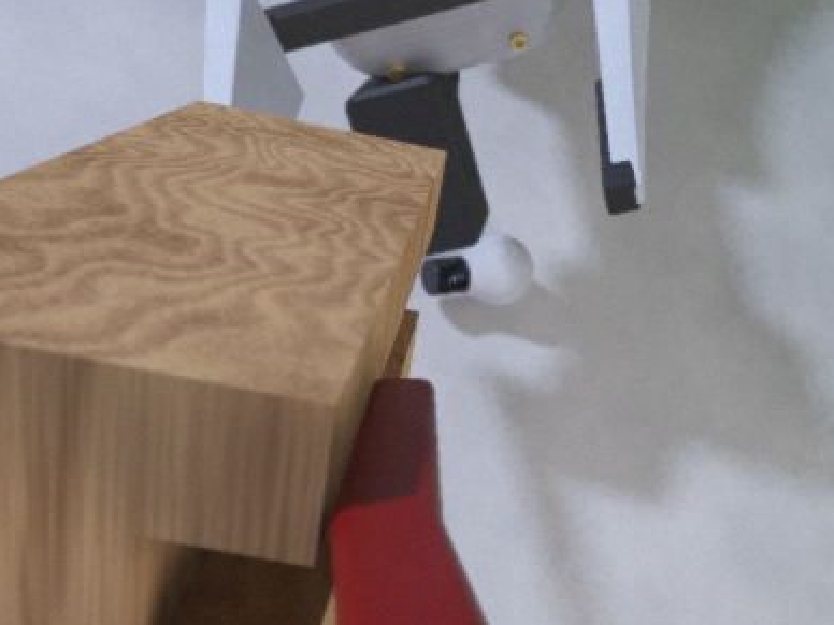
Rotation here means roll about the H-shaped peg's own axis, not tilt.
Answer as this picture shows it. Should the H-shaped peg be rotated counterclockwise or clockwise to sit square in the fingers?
counterclockwise

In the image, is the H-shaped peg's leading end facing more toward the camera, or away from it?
away

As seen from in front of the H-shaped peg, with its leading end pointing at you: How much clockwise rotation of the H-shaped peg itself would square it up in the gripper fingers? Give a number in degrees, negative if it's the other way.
11
